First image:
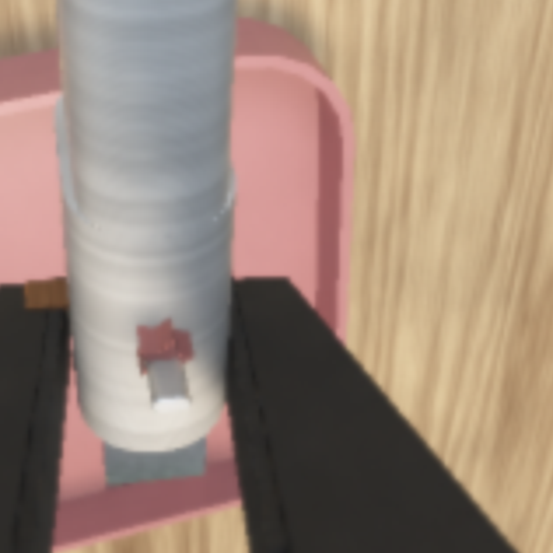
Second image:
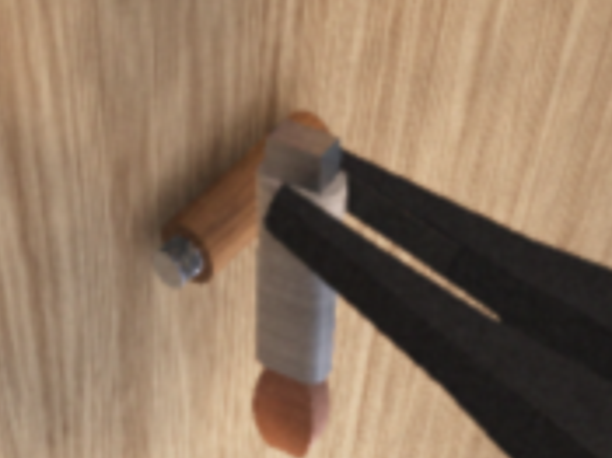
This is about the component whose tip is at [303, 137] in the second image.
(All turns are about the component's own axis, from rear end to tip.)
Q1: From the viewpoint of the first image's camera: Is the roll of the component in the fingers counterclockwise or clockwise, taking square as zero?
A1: counterclockwise
